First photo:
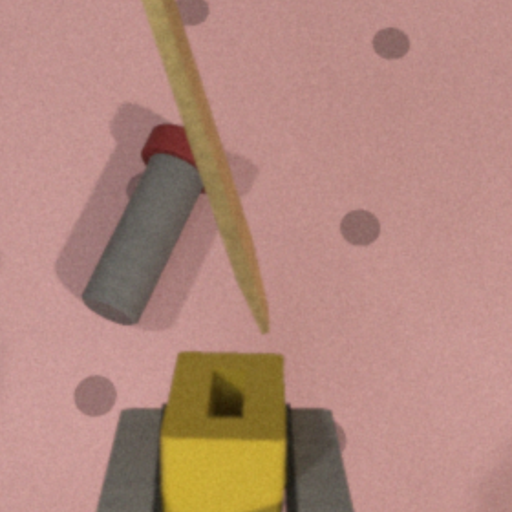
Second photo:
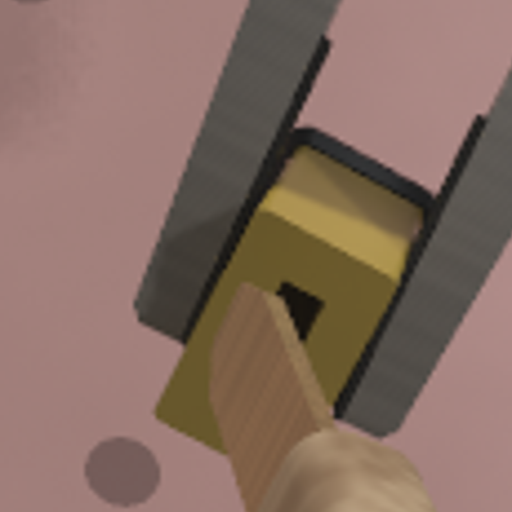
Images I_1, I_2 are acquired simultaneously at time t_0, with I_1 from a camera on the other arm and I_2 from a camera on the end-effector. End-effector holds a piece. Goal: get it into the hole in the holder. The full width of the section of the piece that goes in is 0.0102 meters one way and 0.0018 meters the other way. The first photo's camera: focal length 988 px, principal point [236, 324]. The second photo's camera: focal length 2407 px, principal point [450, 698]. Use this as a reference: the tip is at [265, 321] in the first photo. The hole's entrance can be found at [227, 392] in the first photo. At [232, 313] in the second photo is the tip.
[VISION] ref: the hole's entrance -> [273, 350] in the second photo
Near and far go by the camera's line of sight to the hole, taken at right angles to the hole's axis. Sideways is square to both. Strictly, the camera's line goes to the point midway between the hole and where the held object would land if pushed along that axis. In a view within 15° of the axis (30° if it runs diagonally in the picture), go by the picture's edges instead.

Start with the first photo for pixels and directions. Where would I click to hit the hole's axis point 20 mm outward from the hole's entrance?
[228, 236]
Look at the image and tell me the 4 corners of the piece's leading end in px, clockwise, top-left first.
[261, 311], [269, 309], [269, 332], [261, 334]
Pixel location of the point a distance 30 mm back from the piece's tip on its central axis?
[179, 62]
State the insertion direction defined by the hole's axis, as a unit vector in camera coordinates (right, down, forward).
[-0.01, 0.91, 0.41]
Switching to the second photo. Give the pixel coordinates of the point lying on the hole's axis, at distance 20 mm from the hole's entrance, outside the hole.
[237, 420]
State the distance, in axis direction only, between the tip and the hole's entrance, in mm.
12 mm
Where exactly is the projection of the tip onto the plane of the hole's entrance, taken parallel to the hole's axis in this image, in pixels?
[254, 276]
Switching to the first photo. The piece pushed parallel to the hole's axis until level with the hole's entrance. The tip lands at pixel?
[263, 414]
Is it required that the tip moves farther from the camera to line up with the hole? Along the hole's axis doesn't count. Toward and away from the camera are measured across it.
Yes
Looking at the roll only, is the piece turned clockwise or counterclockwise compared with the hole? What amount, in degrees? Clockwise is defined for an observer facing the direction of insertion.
Counterclockwise, 1°
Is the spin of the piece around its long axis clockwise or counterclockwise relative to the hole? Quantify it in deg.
Counterclockwise, 1°
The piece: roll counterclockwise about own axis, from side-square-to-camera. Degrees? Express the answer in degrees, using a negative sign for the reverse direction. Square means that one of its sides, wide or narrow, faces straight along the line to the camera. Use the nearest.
-8
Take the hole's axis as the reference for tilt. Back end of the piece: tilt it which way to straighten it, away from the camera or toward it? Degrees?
Away from the camera, 2°
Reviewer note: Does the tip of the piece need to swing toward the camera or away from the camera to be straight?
The tip needs to swing 2° toward the camera.
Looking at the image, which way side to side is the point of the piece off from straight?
Right
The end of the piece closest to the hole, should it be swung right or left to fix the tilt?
It should be swung left.
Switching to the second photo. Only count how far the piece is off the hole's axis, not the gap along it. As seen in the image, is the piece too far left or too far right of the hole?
Too far left
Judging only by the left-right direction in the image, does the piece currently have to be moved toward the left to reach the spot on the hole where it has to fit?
No
